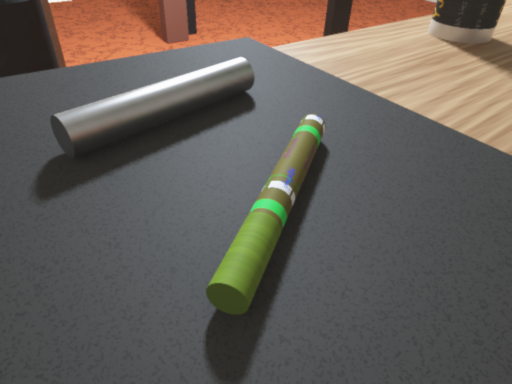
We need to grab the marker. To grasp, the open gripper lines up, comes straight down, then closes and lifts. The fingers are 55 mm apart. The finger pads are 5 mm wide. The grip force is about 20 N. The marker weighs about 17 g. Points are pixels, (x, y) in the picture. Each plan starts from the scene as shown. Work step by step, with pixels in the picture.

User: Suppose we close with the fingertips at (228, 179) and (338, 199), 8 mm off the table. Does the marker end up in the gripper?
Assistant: Way in: clear.
The fingers overlap it by 8 mm from their tips.
Width at the pads: 15 mm
Once gripped, the pads press on it about 5° from head-on.
Weight: about 17 g
Center of mass: (282, 188), 0 mm horizontally from the middle of where it's gripped
The pads can hold that.
Answer: Yes.

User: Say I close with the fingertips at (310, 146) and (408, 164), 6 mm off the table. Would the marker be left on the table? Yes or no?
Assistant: Way in: a finger hits the marker at (308, 127).
Answer: Yes
